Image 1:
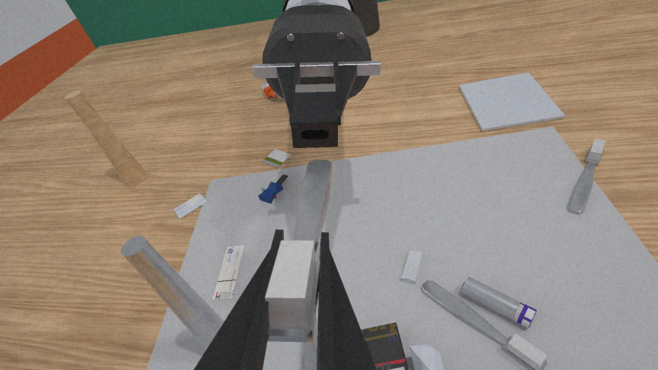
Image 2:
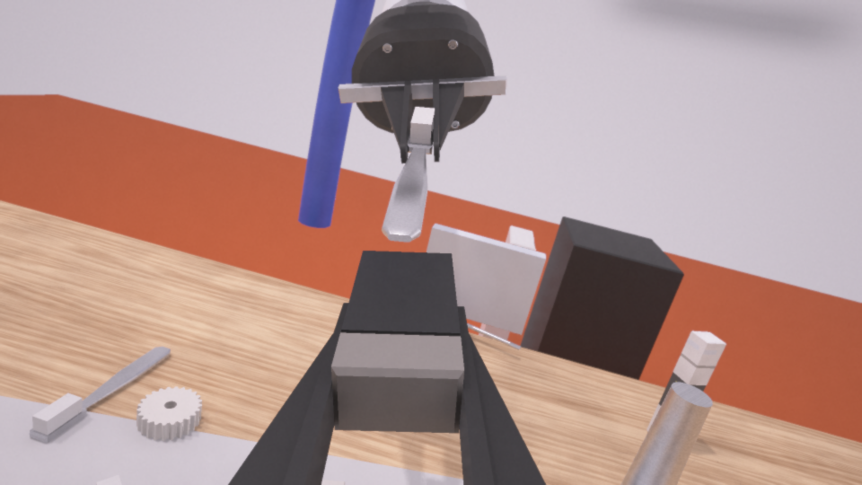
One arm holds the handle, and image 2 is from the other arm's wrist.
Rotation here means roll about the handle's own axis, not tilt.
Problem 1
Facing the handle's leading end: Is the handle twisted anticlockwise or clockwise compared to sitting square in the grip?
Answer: Clockwise
